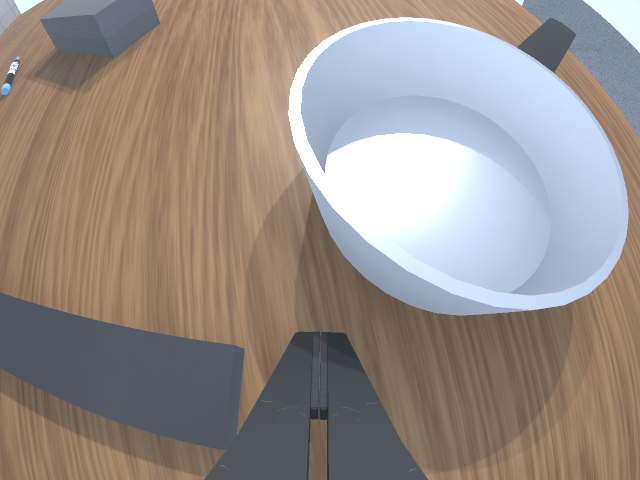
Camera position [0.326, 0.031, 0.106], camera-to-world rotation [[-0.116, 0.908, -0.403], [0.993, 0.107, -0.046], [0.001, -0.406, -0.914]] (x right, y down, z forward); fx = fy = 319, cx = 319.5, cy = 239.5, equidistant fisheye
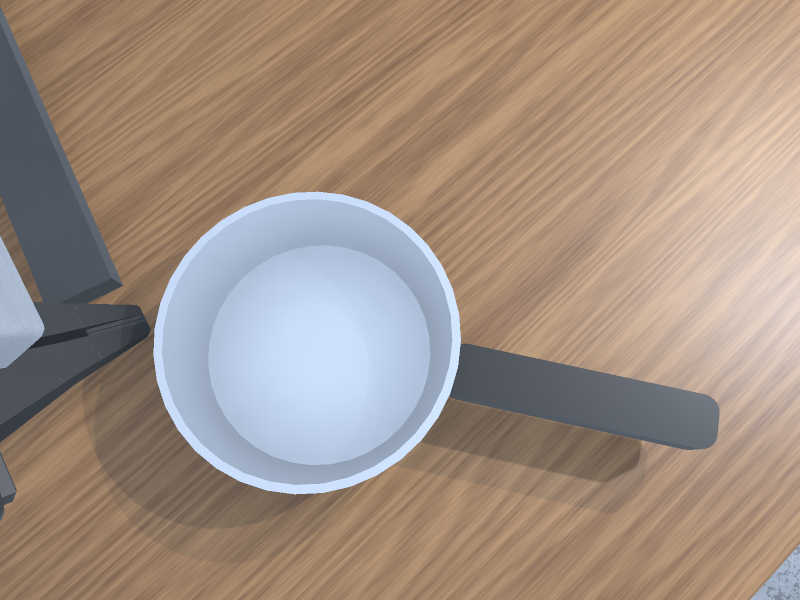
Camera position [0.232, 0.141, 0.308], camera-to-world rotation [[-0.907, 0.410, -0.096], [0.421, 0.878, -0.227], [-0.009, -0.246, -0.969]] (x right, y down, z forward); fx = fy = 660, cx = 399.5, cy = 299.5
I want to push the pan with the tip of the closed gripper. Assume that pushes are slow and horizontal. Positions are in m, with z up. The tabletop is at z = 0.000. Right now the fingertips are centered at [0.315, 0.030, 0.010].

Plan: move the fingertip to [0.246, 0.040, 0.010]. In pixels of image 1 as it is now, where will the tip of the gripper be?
[369, 155]

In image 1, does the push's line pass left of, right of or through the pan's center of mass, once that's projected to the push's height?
Left of it

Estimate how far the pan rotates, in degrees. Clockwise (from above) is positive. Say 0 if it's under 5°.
23

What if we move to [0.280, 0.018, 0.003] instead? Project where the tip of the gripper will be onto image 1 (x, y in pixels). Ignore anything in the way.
[298, 237]

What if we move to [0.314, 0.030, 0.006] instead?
[320, 336]

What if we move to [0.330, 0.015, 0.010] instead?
[266, 382]

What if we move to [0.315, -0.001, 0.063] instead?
[130, 266]

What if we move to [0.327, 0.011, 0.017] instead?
[248, 367]

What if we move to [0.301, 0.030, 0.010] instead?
[325, 292]
